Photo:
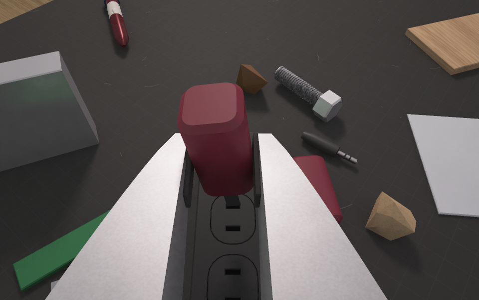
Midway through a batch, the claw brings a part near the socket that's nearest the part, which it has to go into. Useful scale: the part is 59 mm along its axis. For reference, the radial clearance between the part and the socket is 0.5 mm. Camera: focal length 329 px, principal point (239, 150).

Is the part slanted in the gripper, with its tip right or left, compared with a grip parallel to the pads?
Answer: Right

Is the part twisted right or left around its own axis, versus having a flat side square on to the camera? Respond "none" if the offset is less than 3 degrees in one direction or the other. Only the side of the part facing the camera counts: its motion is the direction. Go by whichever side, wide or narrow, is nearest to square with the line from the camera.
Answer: Left

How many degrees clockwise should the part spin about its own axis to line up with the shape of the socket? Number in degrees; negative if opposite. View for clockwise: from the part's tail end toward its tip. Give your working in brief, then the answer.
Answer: Across its tip, its midline runs from (227, 193) to (240, 192)
Matched to the socket, that would run from (227, 193) to (240, 192)
So it's rolled about 0°
Final answer: 0

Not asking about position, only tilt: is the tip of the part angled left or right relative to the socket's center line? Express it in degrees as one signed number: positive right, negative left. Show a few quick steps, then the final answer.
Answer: Tip at (234, 192)
50 mm back along its center line: (214, 120)
If it were straight, that would be at (234, 121)
The difference has a component of 20.3 px left
At about 2.84 px/mm, that's 20.3 / 2.84 = 7.1 mm
Its tail end leans asin(7.1 / 50) = 8° that way, so its tip points right
Final answer: 8

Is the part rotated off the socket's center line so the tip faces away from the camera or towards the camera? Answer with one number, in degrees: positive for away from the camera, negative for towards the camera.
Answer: -1

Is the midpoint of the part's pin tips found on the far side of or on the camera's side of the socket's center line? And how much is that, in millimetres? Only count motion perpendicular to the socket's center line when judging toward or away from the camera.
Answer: Far side, 0.8 mm

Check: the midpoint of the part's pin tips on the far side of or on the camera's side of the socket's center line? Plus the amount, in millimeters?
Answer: Far side, 0.8 mm
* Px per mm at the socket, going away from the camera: 1.7
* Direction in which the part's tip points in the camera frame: [0.12, 0.61, 0.78]
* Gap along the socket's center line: 24.2 mm
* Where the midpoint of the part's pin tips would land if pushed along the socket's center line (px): (233, 215)
